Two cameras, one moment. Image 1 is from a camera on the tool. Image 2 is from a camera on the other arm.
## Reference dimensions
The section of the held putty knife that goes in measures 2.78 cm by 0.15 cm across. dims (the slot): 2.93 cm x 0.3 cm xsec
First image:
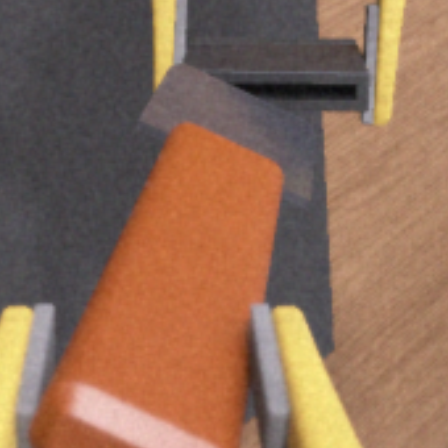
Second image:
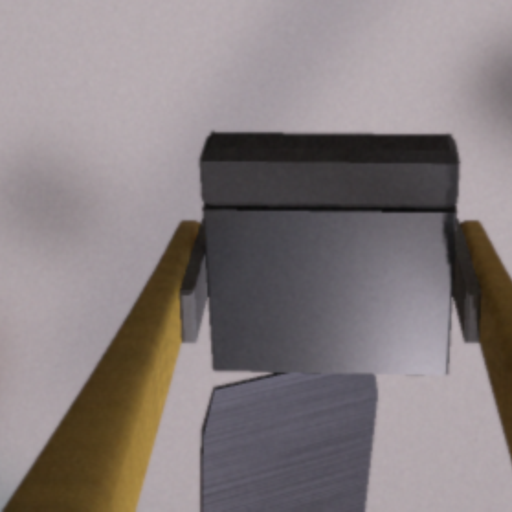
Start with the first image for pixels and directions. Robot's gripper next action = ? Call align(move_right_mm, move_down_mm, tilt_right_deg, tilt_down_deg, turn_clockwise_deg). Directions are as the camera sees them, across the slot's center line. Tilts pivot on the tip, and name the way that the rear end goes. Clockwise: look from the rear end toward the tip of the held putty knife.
align(5.2, -0.1, 4, -2, -24)
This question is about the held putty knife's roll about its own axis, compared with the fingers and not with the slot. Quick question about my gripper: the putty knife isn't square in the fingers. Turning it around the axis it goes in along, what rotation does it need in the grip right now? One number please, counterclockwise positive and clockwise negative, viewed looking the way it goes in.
24°
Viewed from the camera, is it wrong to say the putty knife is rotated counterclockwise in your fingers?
Yes
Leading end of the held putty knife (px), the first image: (244, 93)
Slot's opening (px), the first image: (274, 91)
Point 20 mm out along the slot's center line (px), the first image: (276, 117)
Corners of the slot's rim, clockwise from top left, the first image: (191, 82), (357, 84), (357, 100), (191, 98)
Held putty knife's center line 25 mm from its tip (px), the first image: (232, 131)
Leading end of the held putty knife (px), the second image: (295, 369)
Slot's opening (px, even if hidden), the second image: (330, 358)
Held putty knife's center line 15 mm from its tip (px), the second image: (290, 446)
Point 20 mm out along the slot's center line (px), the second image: (331, 464)
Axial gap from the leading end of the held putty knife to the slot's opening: 2.2 mm
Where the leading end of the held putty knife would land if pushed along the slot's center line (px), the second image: (294, 357)
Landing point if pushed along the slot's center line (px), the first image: (244, 91)
